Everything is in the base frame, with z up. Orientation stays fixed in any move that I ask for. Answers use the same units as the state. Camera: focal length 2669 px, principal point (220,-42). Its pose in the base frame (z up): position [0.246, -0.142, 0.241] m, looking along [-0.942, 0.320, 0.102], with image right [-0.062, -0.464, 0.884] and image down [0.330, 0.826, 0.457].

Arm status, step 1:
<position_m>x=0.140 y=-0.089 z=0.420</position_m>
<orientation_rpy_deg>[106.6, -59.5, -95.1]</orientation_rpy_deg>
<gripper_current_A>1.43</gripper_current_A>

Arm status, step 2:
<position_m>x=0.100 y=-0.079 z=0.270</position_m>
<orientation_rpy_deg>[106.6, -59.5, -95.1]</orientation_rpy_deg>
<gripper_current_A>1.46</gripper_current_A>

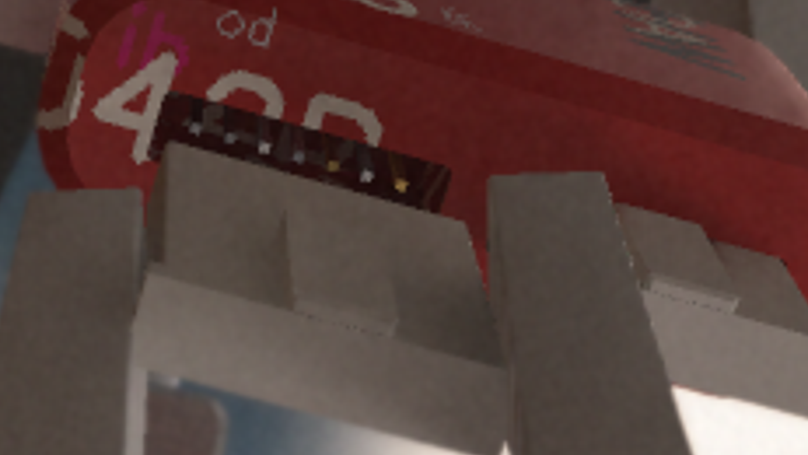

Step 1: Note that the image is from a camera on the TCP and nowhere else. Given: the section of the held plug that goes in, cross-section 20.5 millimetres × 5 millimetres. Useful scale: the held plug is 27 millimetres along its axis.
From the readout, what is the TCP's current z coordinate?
0.270

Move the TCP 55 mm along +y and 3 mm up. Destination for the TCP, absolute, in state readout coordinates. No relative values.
x=0.100 y=-0.024 z=0.273

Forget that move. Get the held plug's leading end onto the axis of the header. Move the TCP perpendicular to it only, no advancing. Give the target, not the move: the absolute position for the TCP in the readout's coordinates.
x=0.100 y=-0.079 z=0.270
